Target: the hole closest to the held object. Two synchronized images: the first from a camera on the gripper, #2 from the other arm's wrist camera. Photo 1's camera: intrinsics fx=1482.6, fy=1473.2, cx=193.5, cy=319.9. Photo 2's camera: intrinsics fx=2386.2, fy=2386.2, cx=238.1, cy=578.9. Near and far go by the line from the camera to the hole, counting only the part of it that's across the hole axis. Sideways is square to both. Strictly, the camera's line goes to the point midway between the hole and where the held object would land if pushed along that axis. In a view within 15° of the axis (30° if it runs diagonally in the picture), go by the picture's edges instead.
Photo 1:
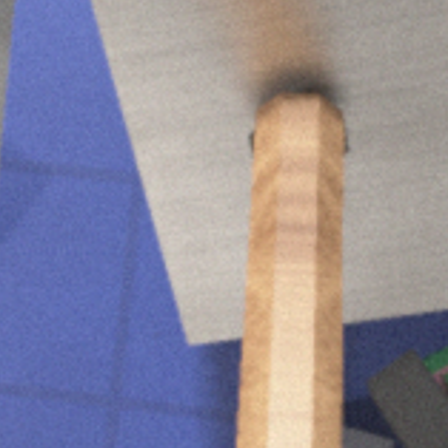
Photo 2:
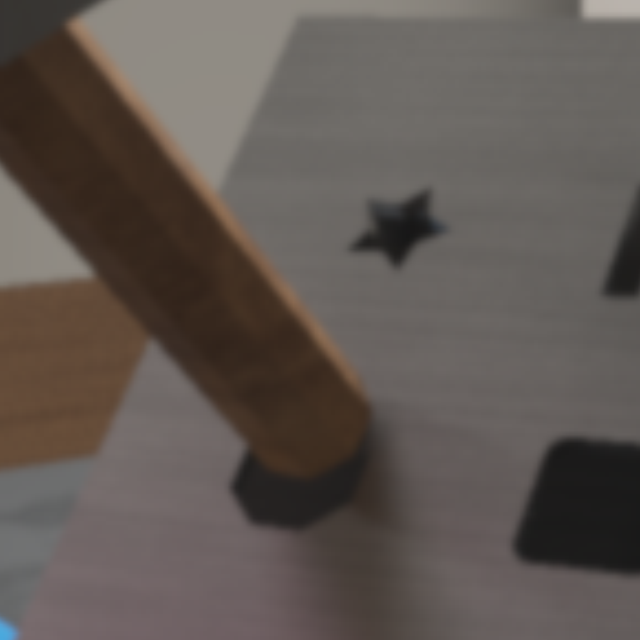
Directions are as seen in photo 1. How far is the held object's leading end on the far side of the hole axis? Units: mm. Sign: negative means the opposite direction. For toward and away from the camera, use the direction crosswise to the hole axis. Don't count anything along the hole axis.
-4.2
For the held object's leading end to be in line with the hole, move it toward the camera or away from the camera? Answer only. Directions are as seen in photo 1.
Away
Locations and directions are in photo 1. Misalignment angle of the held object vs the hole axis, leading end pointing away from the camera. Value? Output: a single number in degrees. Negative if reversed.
-6.2
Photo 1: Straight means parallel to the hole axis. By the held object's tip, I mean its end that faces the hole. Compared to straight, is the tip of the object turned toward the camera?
Yes
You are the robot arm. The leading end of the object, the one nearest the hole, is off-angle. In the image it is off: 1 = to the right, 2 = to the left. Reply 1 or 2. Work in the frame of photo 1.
1
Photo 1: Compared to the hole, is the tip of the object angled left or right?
Right.
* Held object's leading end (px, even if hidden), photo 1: (299, 121)
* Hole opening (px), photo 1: (299, 143)
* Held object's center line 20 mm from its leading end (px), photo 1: (295, 251)
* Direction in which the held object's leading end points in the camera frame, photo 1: [0.07, -0.80, 0.60]
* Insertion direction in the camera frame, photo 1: [-0.02, -0.72, 0.69]
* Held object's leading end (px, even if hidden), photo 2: (317, 427)
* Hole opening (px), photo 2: (298, 472)
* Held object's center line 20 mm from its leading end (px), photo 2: (207, 294)
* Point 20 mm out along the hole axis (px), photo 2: (217, 322)
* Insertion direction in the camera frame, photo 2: [0.33, 0.55, 0.77]
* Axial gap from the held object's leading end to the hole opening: 0.8 mm
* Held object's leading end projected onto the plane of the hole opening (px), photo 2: (320, 433)
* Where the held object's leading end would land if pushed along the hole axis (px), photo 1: (298, 116)
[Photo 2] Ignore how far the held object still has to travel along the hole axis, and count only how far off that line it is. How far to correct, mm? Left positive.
3.2 mm
